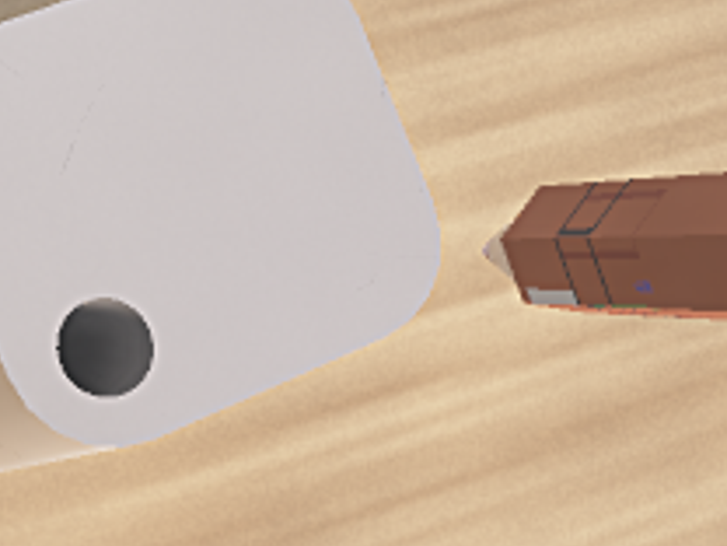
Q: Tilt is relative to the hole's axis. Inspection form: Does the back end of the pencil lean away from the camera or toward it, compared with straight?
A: The back end leans 8° toward the camera.
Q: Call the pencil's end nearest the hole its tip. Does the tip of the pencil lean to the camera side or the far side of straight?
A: It leans to the far side, by 8°.
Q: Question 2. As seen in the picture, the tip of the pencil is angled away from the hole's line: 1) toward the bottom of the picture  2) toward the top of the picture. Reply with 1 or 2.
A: 2
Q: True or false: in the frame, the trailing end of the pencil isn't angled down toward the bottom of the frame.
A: False
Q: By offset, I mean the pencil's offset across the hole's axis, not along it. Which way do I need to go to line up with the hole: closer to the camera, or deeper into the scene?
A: Closer to the camera.
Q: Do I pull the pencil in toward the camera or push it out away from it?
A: Pull it in toward the camera, 6.1 mm.
